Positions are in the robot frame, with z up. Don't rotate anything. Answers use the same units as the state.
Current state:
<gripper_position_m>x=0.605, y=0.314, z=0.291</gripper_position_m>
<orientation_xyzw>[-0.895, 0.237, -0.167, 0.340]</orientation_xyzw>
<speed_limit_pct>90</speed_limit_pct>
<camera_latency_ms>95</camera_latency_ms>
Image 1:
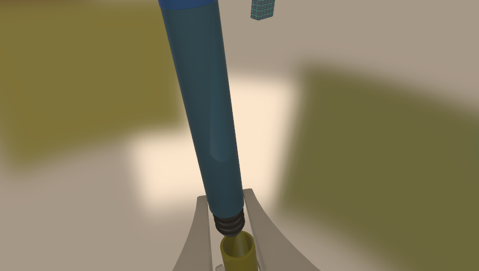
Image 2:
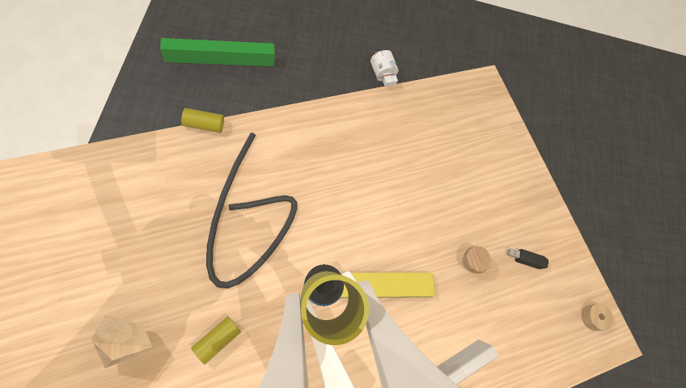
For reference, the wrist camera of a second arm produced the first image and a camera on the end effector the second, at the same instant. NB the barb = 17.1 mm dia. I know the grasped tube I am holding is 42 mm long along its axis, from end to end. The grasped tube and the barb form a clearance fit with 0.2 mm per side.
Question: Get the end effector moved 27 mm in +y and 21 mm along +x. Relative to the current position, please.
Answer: x=0.021, y=0.027, z=0.000
